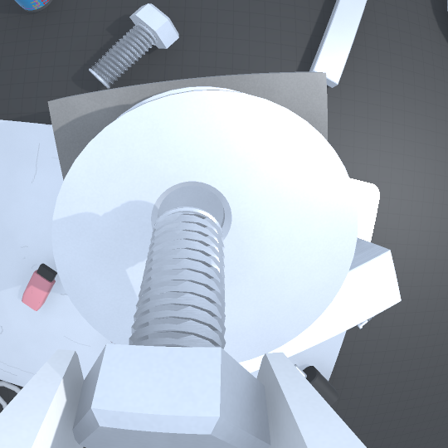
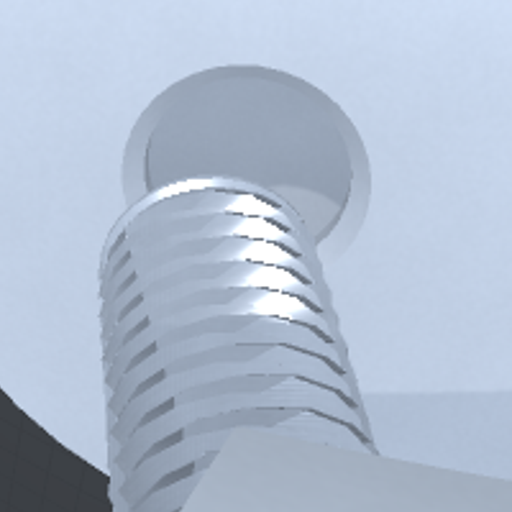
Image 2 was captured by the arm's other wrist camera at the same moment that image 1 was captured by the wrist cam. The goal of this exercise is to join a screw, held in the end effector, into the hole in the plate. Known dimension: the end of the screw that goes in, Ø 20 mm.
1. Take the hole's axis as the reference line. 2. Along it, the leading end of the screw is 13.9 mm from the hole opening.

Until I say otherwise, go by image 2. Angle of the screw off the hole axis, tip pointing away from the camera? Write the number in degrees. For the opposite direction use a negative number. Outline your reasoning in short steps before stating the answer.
Tip at (206, 260)
10 mm back along its center line: (218, 332)
If it were straight, that would be at (191, 319)
The difference has a component of 9.6 px away from the camera
At about 10.0 px/mm, that's 9.6 / 10.0 = 1.0 mm
Its back end leans asin(1.0 / 10) = 6° that way, so its tip points toward the camera
Answer: -6

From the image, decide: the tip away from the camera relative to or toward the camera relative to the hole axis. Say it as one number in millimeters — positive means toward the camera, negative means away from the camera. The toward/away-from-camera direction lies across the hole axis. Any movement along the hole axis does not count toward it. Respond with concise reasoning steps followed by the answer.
Image 2: tip at (206, 260), hole at (245, 184)
Image 1: tip at (188, 233), hole at (191, 220)
Let g be the gap along the axis, d the offset away from image 2's camera, and s the offset to the right in image 2
s ≈ -2.0 mm
In image 2 it looks 7.5 mm out along the axis: 0.43 g + 0.9 d + 0.02 s = 7.5
In image 1 it looks -1.4 mm across the axis (right is positive): -0.99 d - 0.12 s = -1.4
Solving: g = 14.1 mm, d = 1.7 mm
Answer: -1.7

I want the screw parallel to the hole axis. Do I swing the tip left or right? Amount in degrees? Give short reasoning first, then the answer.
Tip at (206, 260)
10 mm back along its center line: (218, 332)
If it were straight, that would be at (191, 319)
The difference has a component of 29.3 px right
At about 12.0 px/mm, that's 29.3 / 12.0 = 2.4 mm
Its back end leans asin(2.4 / 10) = 14° that way, so its tip points left
Answer: Right, 14 degrees

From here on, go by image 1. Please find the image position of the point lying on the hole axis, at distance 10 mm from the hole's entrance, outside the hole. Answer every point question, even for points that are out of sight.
(193, 234)

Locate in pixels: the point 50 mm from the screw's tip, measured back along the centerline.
(170, 408)

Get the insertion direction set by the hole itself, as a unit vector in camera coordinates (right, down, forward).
[0.00, -0.41, 0.91]

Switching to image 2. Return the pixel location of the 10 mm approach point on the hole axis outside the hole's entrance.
(235, 229)

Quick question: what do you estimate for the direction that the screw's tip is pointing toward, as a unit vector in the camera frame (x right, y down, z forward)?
[-0.18, -0.56, 0.81]

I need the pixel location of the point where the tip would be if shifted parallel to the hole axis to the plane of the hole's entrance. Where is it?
(222, 194)

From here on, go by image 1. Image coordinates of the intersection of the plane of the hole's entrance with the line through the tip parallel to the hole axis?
(186, 214)
